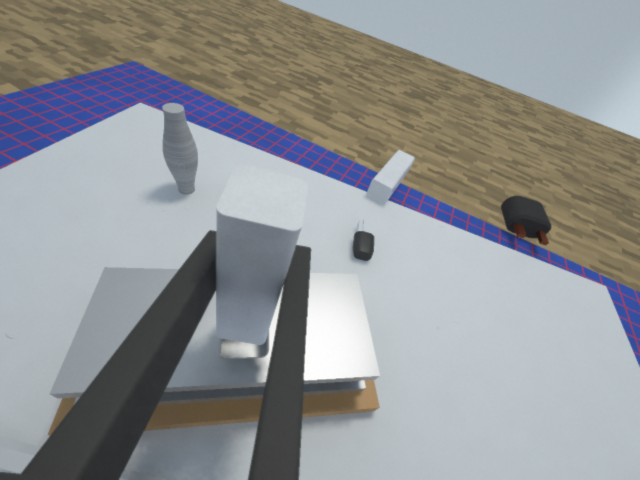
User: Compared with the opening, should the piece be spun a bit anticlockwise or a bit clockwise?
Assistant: anticlockwise
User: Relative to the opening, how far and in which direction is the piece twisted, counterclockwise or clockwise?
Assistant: It's twisted 10° clockwise.
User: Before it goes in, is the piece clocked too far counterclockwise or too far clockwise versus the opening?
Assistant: clockwise
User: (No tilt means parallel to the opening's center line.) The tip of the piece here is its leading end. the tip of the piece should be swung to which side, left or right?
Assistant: right
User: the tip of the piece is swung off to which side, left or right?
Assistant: left
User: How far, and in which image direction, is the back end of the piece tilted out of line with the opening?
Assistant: 3° to the right
